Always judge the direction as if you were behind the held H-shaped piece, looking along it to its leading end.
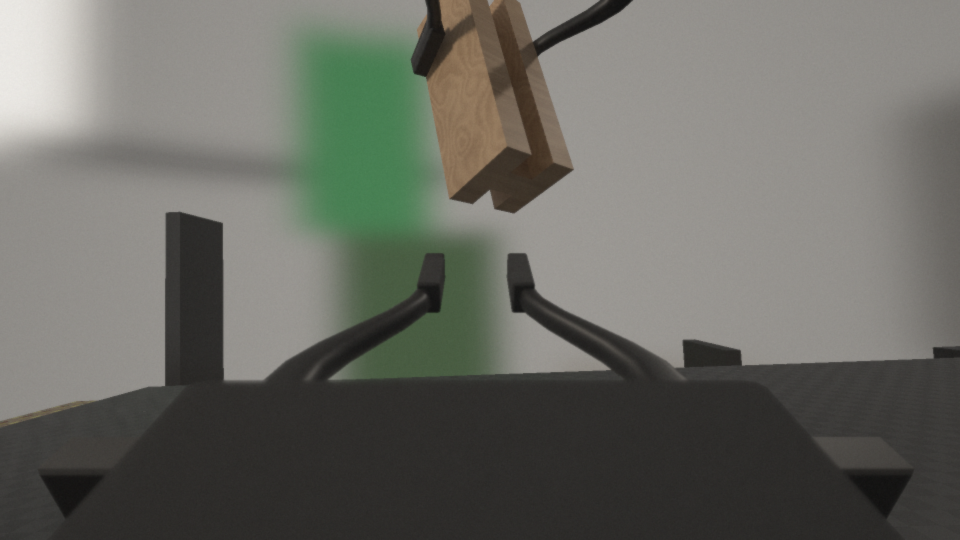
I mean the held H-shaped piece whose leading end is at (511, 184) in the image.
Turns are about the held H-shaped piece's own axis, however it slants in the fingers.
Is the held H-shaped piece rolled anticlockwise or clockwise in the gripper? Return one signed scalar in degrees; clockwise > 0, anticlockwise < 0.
-10
